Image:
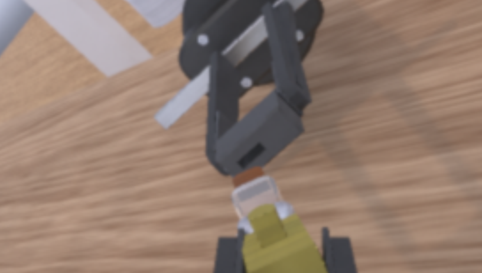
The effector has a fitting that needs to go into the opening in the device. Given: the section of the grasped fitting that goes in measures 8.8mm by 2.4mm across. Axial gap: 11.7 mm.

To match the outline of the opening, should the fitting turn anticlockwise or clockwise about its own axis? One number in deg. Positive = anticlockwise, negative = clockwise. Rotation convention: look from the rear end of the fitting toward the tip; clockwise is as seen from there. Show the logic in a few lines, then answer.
Across its tip, its midline runs from x=237, y=177 to x=255, y=169
Matched to the opening, that would run from x=239, y=180 to x=253, y=166
So it's rolled about 21° clockwise
Answer: 21

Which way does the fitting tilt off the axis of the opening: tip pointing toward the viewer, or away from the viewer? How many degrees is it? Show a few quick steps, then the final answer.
If it were straight, the fitting would be seen about 26° from end-on
It's seen about 20° from end-on
Its rear end leans 26 - 20 = 6° toward the viewer, so its tip points away from the viewer
Answer: 6° away

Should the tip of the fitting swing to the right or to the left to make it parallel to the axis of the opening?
right

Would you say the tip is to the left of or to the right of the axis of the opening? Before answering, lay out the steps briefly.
Tip at x=246, y=173, opening at x=251, y=155
Gap along the axis ≈ 11.7 mm
Pushed straight in, it lands at x=245, y=156
Its miss has a component of 5.6 px to the left
Scale that way ≈ 3.38 px/mm
Offset = 5.6 / 3.38 = 1.7 mm
Answer: left
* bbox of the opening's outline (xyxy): [236, 141, 266, 169]
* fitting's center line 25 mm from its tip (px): x=260, y=207
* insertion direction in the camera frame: [0.05, -0.23, 0.97]
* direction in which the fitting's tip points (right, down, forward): [-0.07, -0.11, 0.99]
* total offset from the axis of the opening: 1.7 mm
